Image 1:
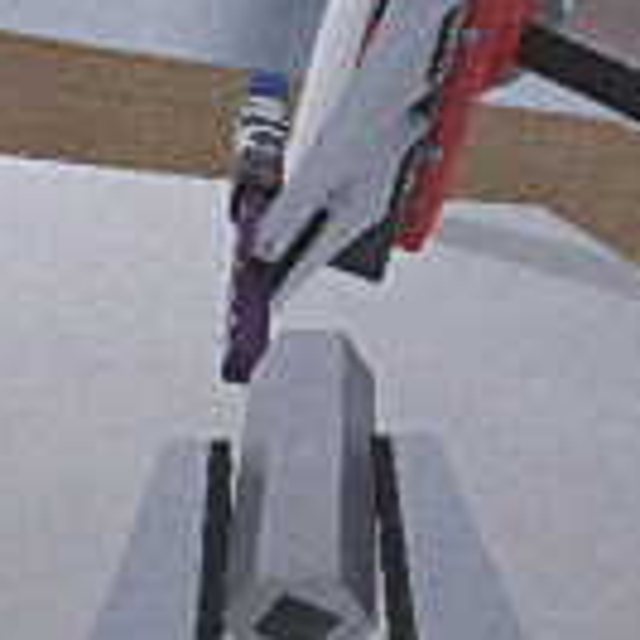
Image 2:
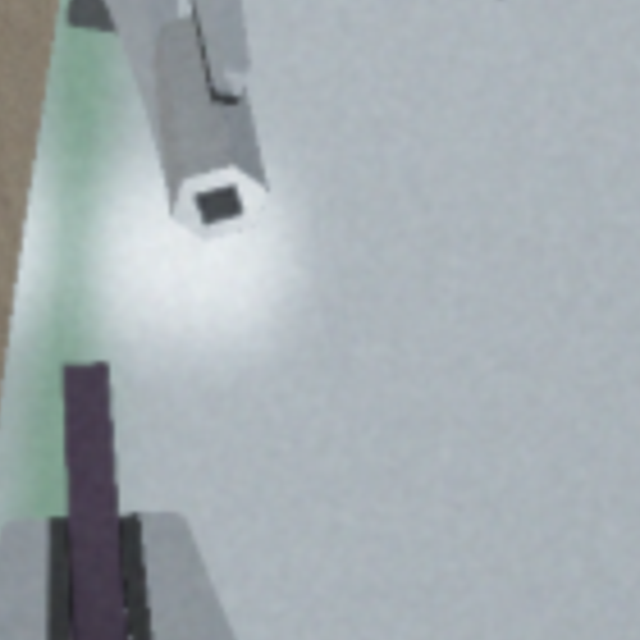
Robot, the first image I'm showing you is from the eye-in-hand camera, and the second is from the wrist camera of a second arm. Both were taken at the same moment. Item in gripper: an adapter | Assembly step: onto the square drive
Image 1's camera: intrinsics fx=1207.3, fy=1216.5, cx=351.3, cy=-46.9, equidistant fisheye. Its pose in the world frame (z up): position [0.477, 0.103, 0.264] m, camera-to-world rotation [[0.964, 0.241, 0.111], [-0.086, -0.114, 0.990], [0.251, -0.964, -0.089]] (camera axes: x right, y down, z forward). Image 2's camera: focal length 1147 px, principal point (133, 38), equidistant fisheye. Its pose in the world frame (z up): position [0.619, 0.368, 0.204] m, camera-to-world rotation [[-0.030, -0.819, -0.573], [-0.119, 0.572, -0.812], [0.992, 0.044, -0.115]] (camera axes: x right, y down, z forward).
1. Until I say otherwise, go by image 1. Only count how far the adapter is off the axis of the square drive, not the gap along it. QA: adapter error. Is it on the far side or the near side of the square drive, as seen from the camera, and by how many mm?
Near side, 19.6 mm
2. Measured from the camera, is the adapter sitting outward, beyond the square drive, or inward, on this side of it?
Inward
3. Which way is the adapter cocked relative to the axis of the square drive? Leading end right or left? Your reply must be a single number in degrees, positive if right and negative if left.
3
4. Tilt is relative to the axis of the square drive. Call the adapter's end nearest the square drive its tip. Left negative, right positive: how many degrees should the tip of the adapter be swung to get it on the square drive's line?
-3°
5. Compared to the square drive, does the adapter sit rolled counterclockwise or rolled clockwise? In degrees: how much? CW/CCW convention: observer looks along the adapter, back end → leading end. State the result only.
17° clockwise
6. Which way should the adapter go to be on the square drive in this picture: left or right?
left
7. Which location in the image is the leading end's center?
(312, 372)
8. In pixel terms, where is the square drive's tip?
(244, 368)
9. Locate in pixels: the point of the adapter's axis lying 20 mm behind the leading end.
(306, 472)
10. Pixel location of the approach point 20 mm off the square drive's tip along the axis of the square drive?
(239, 452)
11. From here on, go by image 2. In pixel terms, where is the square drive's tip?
(86, 377)
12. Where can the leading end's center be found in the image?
(219, 204)
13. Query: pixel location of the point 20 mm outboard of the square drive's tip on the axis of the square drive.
(81, 271)
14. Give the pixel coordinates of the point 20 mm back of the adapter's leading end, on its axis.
(206, 126)
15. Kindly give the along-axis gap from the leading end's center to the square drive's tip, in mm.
26.8
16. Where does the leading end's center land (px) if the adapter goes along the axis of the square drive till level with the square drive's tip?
(243, 341)
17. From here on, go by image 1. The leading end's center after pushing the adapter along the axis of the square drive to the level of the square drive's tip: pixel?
(310, 263)
